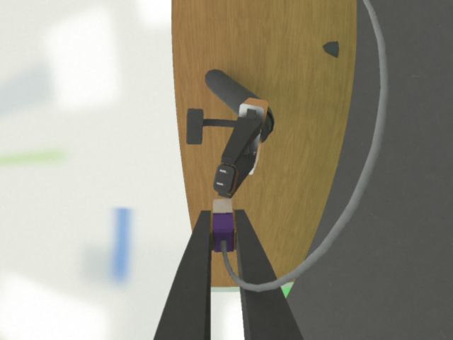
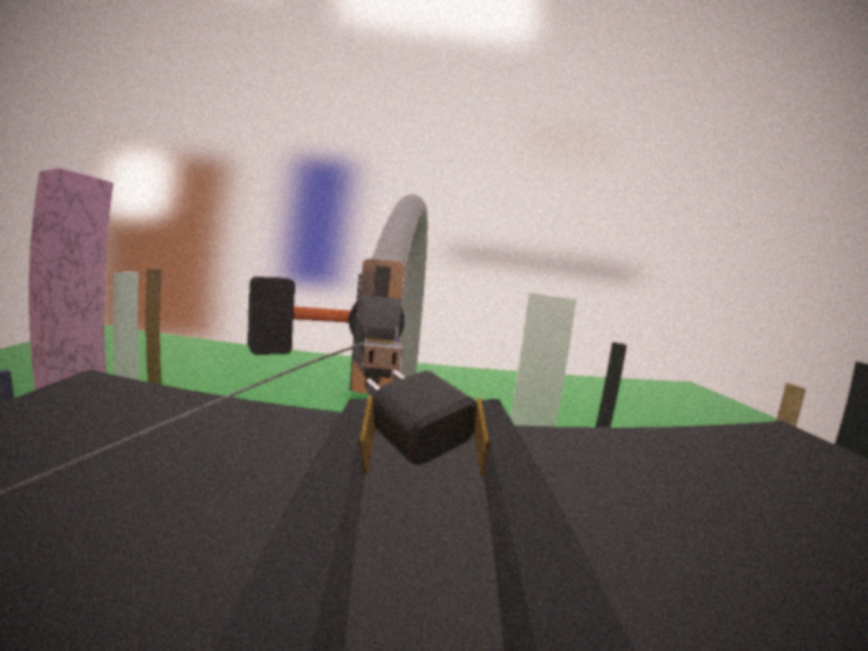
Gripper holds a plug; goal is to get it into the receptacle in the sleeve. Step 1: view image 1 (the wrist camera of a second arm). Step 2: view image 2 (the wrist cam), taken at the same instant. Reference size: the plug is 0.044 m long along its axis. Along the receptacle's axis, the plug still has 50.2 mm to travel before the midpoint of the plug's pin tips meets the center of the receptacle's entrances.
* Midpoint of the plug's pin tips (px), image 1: (221, 177)
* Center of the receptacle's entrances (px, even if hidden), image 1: (222, 210)
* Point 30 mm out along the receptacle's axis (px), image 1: (222, 190)
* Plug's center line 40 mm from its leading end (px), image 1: (227, 179)
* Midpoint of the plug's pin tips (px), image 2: (381, 381)
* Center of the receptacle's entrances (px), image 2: (382, 357)
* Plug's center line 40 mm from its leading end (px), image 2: (440, 428)
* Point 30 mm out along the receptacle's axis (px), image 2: (384, 370)
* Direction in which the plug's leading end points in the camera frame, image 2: [-0.62, -0.32, 0.72]
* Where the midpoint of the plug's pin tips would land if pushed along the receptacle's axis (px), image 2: (378, 357)
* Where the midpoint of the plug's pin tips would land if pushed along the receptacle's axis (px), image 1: (222, 208)

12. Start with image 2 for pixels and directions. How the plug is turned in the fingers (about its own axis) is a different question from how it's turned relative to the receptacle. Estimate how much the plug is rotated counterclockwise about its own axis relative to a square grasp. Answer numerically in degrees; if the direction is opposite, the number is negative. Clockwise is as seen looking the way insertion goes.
0

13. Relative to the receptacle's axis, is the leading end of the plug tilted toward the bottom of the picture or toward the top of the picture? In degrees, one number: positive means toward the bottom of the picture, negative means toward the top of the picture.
-13

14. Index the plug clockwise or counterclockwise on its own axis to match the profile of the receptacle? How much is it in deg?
Clockwise, 12°

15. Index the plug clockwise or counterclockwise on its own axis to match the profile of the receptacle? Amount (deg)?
Clockwise, 12°

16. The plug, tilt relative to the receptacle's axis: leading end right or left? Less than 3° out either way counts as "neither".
Left

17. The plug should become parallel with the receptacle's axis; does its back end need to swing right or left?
Left

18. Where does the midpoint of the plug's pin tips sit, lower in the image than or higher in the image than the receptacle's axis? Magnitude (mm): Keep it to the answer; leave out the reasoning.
Higher, 0.3 mm
